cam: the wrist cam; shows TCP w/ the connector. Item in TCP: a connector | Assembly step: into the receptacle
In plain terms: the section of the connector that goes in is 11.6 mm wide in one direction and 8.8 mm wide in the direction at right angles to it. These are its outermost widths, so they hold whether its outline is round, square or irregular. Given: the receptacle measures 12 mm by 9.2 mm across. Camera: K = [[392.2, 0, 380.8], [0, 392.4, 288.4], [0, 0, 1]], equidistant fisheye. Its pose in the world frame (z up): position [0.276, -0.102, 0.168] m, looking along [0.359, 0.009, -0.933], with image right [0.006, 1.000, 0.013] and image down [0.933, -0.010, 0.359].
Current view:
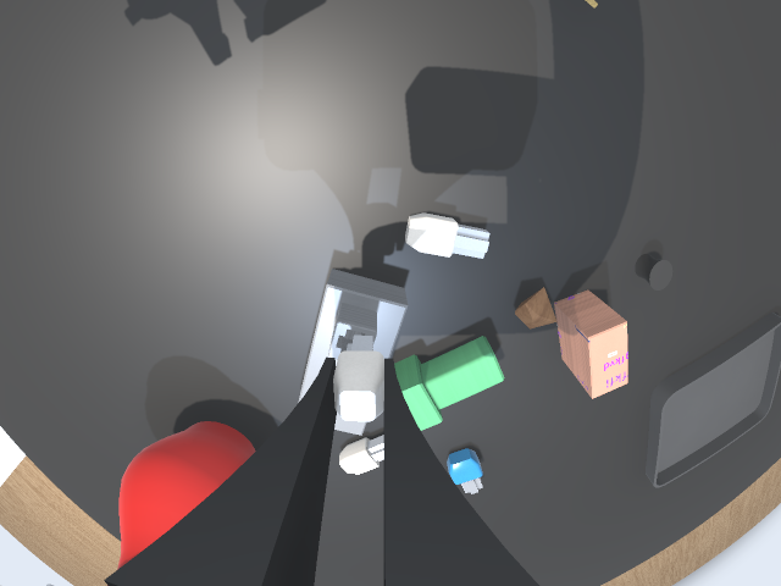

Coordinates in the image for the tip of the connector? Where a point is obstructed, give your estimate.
(363, 350)

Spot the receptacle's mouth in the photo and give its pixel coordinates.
(352, 344)

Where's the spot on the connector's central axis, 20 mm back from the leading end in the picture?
(360, 379)

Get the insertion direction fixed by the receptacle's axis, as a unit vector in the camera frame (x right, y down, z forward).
[-0.01, -0.36, 0.93]

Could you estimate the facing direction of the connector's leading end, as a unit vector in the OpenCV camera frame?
[0.01, -0.31, 0.95]

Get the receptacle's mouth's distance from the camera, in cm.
14.7 cm

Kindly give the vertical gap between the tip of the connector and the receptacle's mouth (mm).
9

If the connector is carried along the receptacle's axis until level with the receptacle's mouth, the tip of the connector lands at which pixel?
(364, 337)

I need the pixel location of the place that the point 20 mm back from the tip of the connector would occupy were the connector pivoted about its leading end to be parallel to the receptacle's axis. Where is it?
(361, 382)

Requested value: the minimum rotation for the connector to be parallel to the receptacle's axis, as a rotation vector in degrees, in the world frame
[-1, 3, 0]

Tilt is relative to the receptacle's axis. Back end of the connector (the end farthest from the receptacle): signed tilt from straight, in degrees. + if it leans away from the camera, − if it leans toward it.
-3°

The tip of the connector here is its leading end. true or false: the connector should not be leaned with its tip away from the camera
true

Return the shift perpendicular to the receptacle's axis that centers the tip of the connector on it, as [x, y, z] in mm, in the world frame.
[3.0, -4.6, 0.0]

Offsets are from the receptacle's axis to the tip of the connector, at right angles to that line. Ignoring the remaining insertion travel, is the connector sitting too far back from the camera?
No.

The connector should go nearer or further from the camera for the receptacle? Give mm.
Further, 3 mm.

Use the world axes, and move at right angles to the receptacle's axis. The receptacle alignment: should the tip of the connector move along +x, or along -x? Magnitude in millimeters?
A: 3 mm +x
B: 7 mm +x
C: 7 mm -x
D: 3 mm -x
A

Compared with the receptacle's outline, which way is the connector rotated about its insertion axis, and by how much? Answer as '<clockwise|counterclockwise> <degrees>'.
counterclockwise 16

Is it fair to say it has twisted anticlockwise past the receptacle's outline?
Yes

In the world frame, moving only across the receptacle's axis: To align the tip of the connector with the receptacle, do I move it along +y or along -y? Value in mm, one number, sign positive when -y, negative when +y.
5
